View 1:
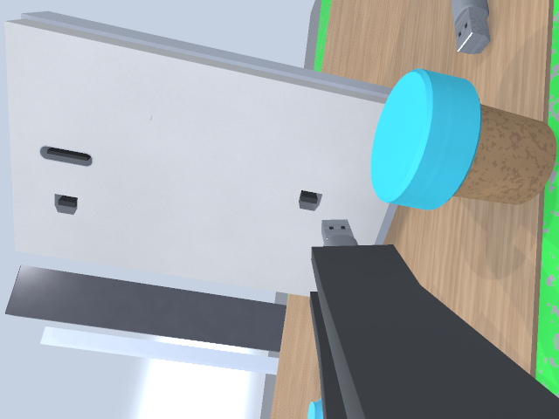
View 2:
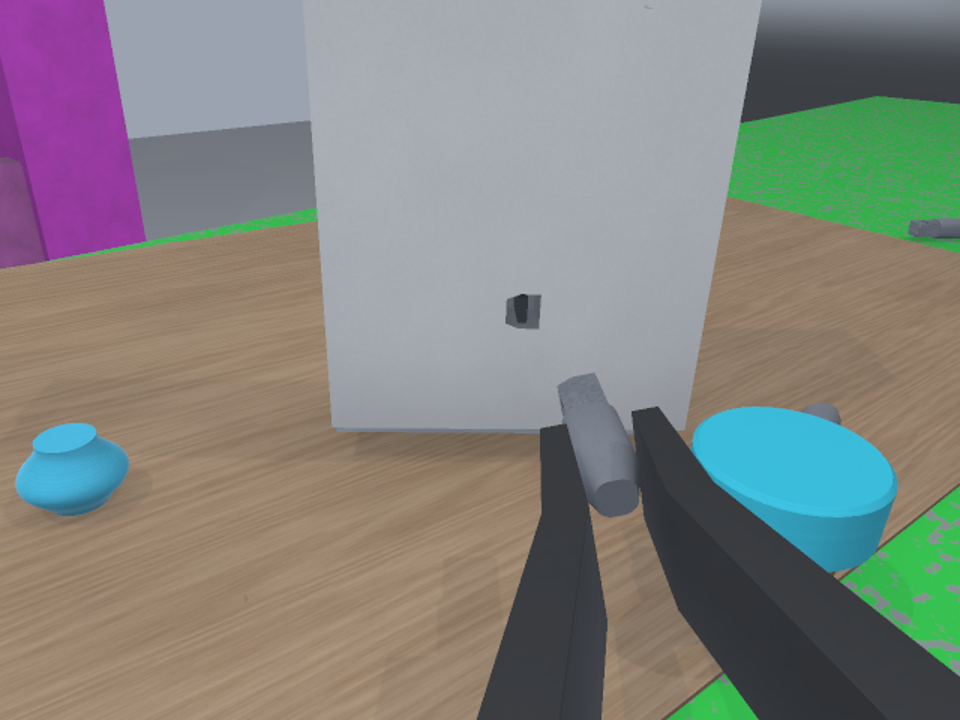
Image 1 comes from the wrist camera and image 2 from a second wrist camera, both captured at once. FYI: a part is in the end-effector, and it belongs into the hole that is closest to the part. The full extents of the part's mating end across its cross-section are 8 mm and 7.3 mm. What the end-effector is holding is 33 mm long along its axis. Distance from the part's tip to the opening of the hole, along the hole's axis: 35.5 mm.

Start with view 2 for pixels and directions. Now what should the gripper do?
Turn the part 13° clockwise, as seen from its rear end. Move the part 6.4 mm to the left and 4.2 mm nearer to the camera. Then guide it straight in.
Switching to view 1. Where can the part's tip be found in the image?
(333, 229)
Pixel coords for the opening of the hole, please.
(309, 201)
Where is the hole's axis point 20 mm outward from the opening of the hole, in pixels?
(315, 225)
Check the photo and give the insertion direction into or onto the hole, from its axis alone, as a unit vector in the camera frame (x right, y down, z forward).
[-0.04, -0.44, 0.90]
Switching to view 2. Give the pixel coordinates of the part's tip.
(578, 394)
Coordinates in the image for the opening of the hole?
(523, 311)
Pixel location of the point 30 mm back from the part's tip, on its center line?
(612, 487)
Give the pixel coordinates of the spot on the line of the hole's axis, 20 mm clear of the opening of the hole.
(531, 348)
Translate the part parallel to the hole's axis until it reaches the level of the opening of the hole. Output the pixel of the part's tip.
(554, 320)
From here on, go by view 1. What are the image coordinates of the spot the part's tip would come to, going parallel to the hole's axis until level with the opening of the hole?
(319, 185)
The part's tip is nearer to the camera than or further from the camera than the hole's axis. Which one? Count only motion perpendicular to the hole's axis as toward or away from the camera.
Nearer
